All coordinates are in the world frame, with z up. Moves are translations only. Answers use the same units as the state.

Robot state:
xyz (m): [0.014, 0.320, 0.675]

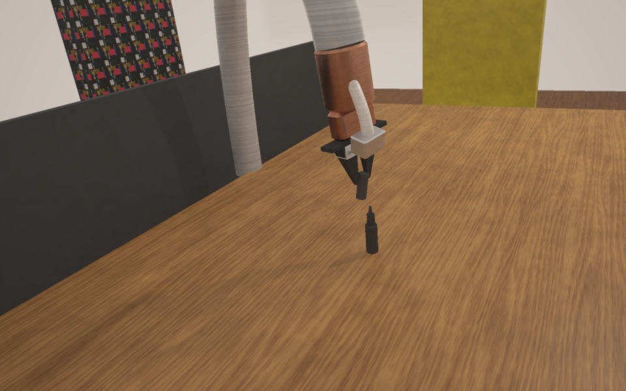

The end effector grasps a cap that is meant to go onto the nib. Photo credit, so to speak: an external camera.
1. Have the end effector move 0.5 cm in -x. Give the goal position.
[0.009, 0.320, 0.675]
